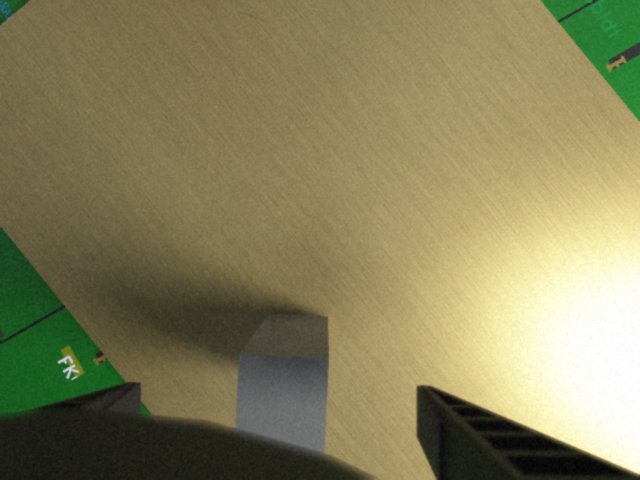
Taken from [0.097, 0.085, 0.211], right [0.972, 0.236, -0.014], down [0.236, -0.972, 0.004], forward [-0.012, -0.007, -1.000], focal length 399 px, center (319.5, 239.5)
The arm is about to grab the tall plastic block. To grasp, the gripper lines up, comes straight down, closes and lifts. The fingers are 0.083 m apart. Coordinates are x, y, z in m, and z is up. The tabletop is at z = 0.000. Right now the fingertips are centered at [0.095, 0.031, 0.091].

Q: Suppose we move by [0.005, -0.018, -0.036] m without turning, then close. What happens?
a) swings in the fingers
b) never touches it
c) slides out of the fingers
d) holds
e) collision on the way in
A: d

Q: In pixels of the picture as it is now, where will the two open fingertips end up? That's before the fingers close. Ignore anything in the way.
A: [185, 415] and [397, 417]

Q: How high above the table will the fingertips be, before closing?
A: 0.055 m
